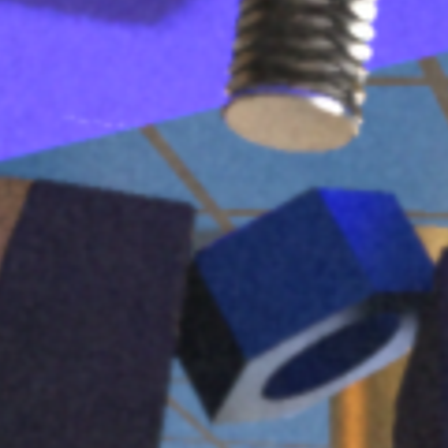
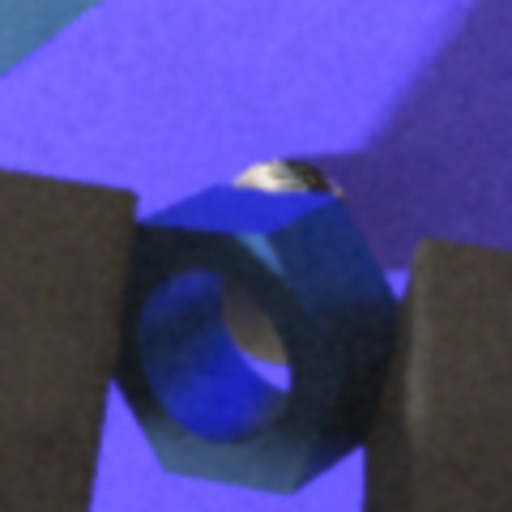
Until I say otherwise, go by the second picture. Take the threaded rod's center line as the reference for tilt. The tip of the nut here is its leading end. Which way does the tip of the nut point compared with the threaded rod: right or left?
Right
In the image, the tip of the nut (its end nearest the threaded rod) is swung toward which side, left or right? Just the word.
right
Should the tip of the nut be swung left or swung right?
It should be swung left.
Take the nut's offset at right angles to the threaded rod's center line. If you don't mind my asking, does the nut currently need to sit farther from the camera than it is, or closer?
farther
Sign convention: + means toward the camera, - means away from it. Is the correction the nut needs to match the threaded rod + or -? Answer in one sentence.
The correction is -.
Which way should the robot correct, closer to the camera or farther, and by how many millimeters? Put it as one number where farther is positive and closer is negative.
+2 mm
